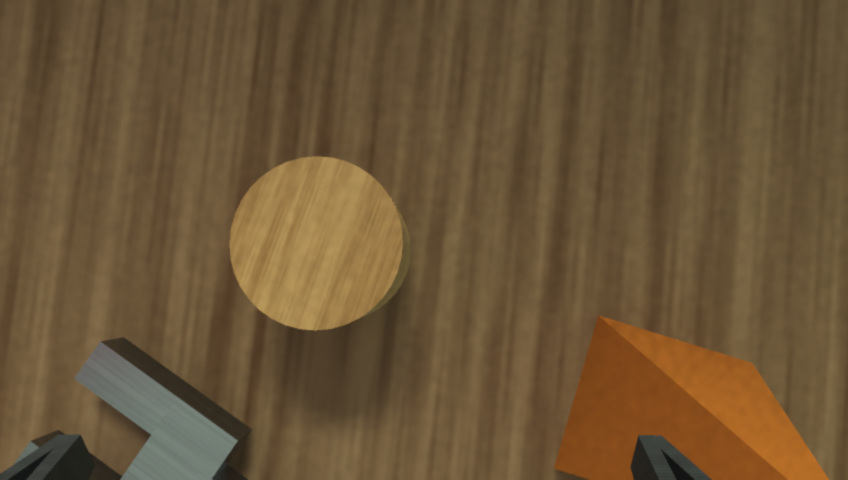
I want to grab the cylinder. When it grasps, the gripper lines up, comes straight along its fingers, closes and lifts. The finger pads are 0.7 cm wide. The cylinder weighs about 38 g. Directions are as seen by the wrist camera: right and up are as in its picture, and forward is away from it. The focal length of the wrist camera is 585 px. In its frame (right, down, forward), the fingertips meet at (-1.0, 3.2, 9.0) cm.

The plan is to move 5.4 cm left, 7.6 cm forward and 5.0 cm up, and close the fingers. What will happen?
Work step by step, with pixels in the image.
Open fingertips: (50, 179) and (344, 176)
Their height above the table: 2.8 cm
Way in: a finger hits the cylinder at (345, 218).
Answer: A finger hits the cylinder on the way in.
